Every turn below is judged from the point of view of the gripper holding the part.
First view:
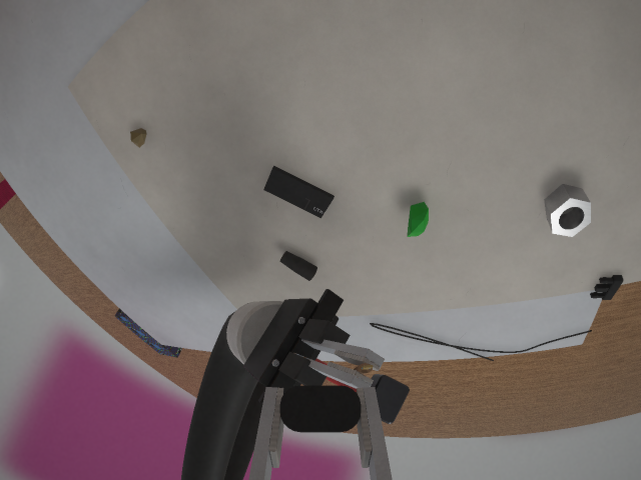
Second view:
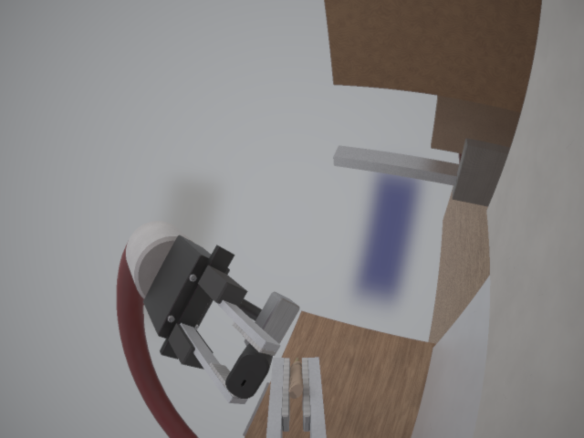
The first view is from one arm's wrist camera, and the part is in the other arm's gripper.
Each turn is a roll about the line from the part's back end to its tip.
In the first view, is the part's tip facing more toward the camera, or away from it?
Toward

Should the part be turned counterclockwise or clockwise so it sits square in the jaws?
Counterclockwise

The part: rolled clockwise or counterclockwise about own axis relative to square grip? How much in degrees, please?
29° clockwise
